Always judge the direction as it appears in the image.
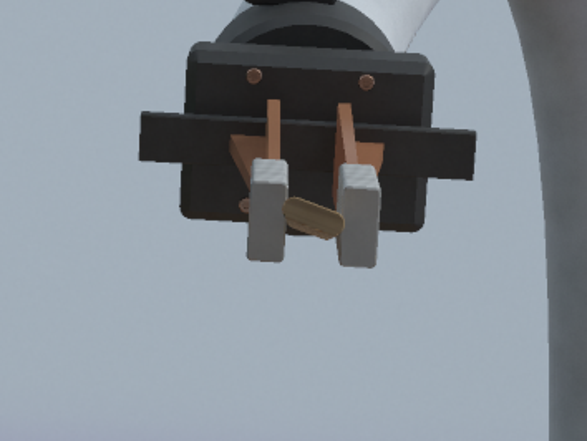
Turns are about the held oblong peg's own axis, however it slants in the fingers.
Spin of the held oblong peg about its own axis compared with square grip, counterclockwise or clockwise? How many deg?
17° clockwise
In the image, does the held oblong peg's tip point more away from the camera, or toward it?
Toward
